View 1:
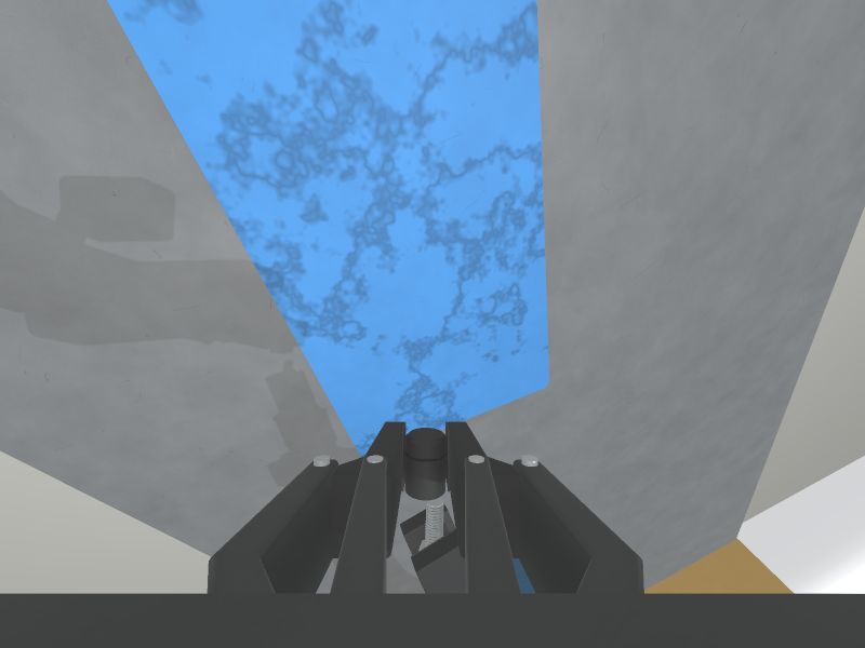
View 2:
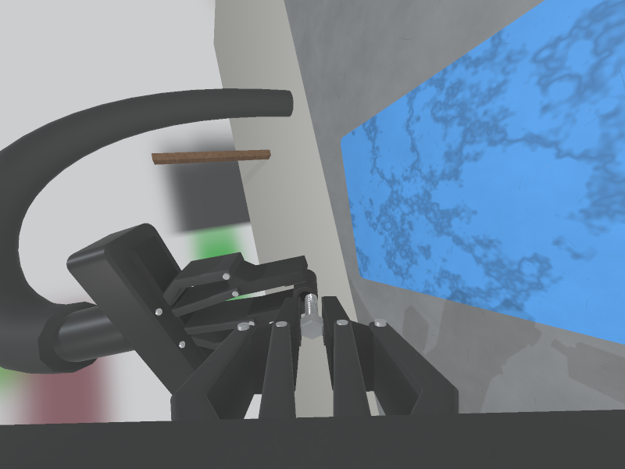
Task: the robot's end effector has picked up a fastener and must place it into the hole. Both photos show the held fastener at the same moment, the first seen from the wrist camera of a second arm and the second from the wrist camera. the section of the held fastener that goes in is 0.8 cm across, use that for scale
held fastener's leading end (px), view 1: (435, 501)
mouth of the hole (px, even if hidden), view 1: (425, 489)
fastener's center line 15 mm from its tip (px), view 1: (434, 533)
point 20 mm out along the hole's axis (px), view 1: (424, 535)
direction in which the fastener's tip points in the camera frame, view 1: [0.02, -1.00, -0.07]
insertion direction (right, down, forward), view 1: [0.02, -1.00, -0.07]
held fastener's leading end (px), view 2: (311, 298)
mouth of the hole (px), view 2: (305, 297)
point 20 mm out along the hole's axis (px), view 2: (305, 318)
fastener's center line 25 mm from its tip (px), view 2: (311, 327)
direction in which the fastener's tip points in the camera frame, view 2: [-0.01, -0.42, 0.91]
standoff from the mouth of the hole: 8.1 mm
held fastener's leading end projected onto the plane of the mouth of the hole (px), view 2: (310, 290)
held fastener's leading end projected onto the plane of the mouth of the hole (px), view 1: (435, 483)

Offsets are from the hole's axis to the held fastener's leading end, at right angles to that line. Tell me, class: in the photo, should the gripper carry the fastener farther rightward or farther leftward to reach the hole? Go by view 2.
It should carry it farther leftward.

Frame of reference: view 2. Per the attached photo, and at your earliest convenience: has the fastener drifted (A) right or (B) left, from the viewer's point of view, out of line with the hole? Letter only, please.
A

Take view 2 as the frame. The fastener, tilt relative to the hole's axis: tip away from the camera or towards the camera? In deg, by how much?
0°

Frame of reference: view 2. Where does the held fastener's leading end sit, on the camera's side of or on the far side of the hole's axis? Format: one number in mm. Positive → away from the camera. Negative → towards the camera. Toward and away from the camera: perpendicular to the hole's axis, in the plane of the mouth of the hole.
-5.9

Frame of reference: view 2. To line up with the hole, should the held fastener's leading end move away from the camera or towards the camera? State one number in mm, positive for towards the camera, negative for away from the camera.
-5.9

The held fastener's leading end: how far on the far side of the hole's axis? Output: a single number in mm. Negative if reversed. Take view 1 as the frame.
5.4

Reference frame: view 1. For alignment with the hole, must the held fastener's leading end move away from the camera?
no
